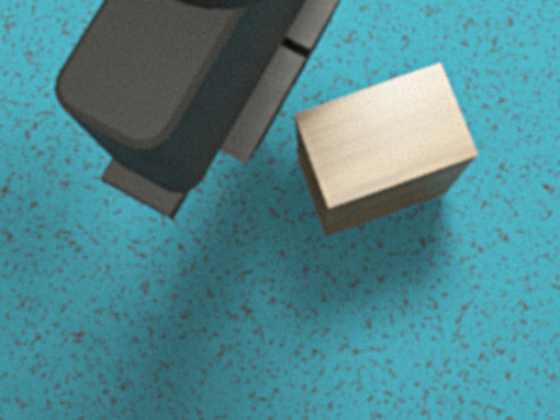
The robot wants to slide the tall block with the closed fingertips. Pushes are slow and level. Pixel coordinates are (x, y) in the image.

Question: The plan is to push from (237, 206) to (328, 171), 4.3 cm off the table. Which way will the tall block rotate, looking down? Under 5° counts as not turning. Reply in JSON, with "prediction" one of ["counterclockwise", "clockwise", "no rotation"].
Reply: {"prediction": "no rotation"}
